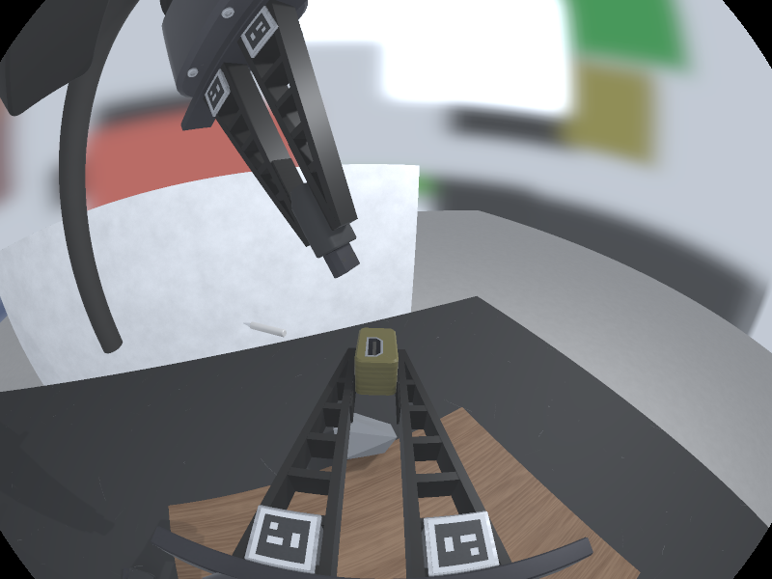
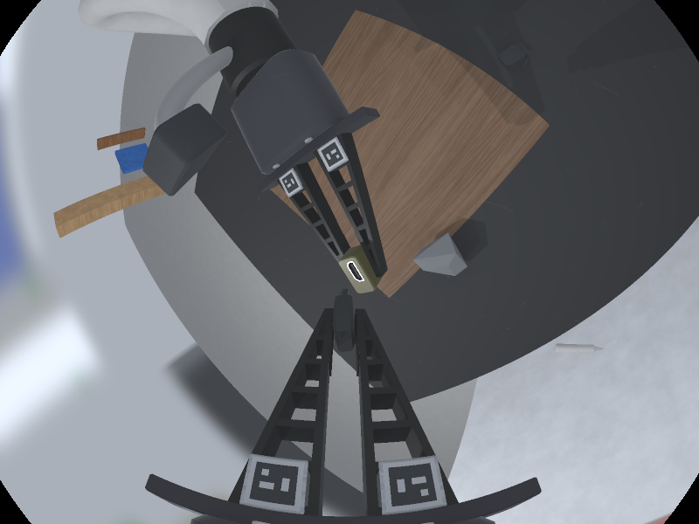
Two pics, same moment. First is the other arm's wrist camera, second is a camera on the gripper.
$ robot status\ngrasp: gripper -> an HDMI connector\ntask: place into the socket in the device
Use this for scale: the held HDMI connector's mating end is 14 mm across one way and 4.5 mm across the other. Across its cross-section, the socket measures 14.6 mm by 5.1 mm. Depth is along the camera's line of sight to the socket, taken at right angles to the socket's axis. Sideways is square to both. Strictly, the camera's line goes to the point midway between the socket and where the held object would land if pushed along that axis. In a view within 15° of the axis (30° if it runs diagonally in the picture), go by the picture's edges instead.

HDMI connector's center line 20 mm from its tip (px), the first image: [324, 221]
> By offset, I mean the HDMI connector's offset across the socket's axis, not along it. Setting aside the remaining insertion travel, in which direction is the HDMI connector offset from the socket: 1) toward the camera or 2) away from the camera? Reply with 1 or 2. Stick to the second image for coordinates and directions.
1
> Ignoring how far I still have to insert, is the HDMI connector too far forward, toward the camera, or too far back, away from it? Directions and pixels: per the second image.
It's too far forward.
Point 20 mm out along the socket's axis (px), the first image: [375, 299]
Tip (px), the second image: [344, 299]
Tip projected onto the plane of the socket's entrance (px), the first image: [349, 345]
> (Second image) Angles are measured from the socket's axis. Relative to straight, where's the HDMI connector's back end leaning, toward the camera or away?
It's leaning toward the camera.
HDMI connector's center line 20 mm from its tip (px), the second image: [344, 321]
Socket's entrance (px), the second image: [354, 271]
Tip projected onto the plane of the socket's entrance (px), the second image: [366, 268]
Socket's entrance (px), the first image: [374, 346]
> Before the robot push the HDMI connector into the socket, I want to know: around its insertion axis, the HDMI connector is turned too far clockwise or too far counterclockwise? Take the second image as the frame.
Too far clockwise
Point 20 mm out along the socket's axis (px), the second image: [341, 290]
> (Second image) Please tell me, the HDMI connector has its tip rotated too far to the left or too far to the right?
Too far to the left.
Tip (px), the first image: [349, 270]
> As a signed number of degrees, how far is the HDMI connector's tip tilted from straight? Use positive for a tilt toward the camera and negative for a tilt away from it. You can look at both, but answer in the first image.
+6°
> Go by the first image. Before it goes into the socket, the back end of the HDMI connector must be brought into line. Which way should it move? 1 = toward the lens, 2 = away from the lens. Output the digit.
1
